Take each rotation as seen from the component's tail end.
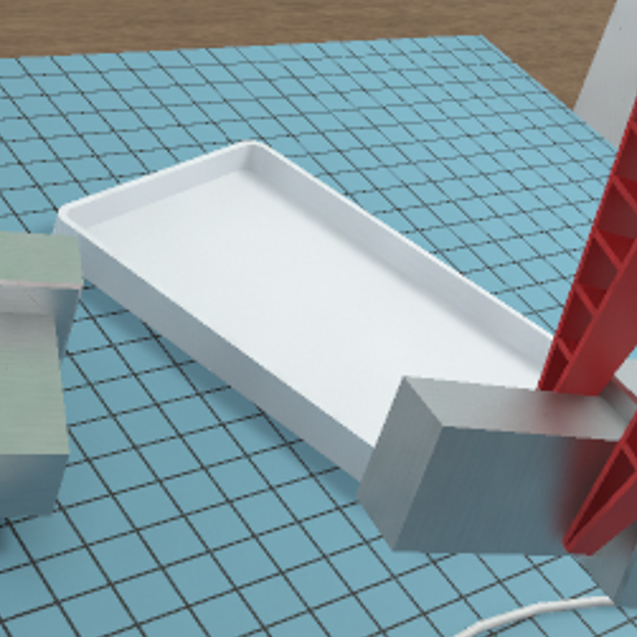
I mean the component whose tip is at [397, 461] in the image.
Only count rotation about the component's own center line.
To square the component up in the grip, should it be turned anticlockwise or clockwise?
Anticlockwise

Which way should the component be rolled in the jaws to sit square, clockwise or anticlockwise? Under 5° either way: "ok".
Anticlockwise
